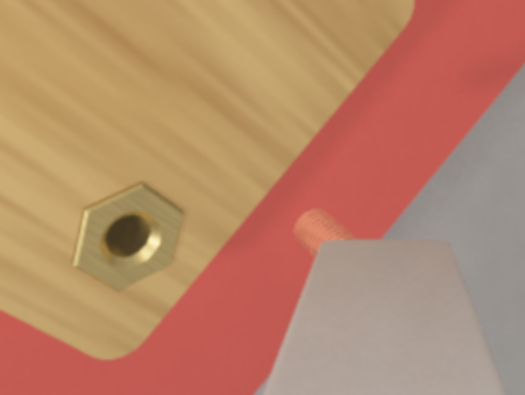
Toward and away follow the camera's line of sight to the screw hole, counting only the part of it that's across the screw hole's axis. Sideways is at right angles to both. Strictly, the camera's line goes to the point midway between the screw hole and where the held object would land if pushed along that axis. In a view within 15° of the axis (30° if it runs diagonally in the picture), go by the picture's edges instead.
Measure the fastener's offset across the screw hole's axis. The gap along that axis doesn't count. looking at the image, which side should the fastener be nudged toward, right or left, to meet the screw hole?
left
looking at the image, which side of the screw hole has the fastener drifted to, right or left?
right
